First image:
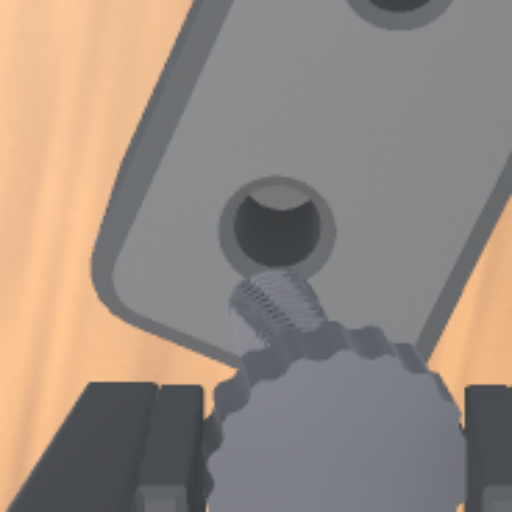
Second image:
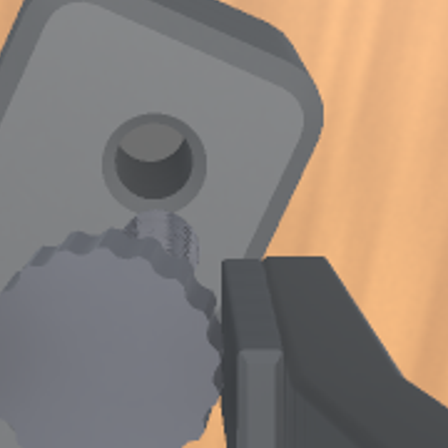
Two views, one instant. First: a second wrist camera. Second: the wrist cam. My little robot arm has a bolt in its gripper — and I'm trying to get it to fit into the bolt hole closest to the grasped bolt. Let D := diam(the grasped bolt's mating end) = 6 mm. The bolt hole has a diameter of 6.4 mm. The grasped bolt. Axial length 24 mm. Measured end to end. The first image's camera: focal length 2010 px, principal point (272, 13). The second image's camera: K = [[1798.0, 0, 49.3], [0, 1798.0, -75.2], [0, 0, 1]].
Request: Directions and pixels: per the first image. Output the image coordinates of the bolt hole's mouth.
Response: (277, 232)
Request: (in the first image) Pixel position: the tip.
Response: (271, 308)
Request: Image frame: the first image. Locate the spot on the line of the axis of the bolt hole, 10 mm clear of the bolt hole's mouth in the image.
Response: (273, 283)
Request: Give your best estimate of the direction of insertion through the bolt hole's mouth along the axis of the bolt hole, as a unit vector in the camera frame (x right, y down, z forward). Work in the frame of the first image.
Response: [0.03, -0.24, 0.97]
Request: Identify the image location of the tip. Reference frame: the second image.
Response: (159, 248)
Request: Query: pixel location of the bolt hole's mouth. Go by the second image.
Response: (154, 164)
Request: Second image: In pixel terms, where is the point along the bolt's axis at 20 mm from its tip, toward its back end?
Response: (110, 344)
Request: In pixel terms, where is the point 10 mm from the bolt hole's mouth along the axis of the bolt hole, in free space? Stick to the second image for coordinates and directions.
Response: (158, 197)
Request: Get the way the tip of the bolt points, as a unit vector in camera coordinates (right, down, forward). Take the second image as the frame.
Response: [0.21, -0.12, 0.97]
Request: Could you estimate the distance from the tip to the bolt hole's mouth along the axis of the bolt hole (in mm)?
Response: 18.1 mm
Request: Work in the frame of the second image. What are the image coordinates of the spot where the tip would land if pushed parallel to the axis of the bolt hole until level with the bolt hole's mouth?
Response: (152, 182)
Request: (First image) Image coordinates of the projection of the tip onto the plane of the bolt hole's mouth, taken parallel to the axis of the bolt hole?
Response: (278, 212)
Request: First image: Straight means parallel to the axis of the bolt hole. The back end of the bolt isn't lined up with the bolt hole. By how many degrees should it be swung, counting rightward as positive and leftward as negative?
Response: -10.4°
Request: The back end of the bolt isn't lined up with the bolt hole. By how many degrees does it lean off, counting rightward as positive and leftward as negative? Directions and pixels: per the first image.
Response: +10.4°
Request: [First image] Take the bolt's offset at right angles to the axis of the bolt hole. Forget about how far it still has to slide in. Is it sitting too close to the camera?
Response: Yes
